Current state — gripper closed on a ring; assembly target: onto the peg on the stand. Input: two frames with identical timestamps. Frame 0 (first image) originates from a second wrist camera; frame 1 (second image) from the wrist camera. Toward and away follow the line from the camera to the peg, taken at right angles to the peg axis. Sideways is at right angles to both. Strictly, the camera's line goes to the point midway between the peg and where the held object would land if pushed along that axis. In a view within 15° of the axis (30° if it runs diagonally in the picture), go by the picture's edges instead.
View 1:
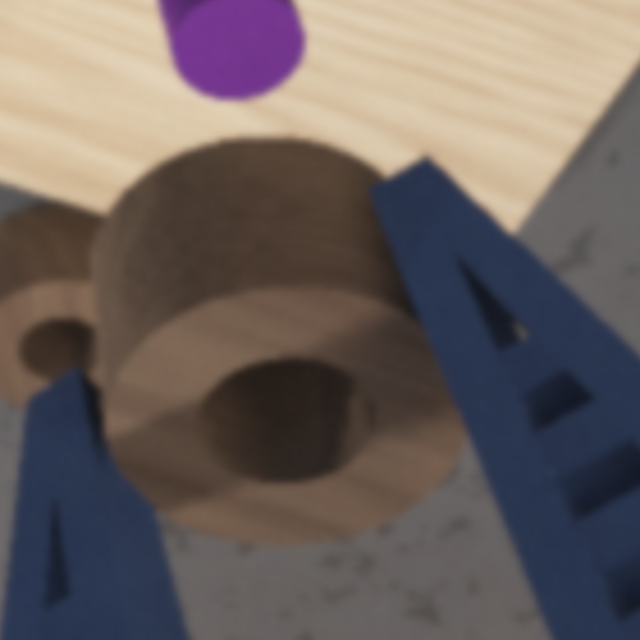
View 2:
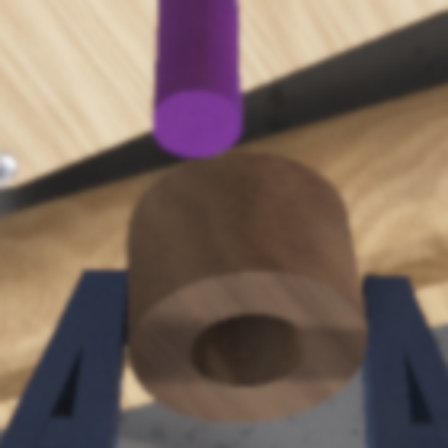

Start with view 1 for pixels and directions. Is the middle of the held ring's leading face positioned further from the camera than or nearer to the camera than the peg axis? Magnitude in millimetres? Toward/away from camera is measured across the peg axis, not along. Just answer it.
Further, 3.6 mm
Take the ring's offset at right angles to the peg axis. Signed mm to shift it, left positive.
-2.7 mm
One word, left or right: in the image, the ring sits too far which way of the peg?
left
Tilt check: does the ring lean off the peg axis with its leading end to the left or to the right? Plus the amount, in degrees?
Right, 3°
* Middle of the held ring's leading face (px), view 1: [255, 260]
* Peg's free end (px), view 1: [238, 47]
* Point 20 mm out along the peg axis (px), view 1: [300, 249]
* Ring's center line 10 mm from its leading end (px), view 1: [277, 381]
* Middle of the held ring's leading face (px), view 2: [238, 229]
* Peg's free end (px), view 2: [196, 124]
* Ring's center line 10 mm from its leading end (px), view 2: [246, 320]
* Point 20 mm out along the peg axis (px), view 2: [194, 282]
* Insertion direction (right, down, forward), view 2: [-0.04, -0.63, 0.78]
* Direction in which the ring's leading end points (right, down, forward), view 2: [-0.09, -0.64, 0.76]
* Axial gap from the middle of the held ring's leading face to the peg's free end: 16.0 mm
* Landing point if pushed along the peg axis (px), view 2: [236, 106]
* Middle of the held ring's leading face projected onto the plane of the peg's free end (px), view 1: [210, 100]
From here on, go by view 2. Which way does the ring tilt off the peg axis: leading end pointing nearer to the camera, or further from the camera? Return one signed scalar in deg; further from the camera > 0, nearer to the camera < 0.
-1
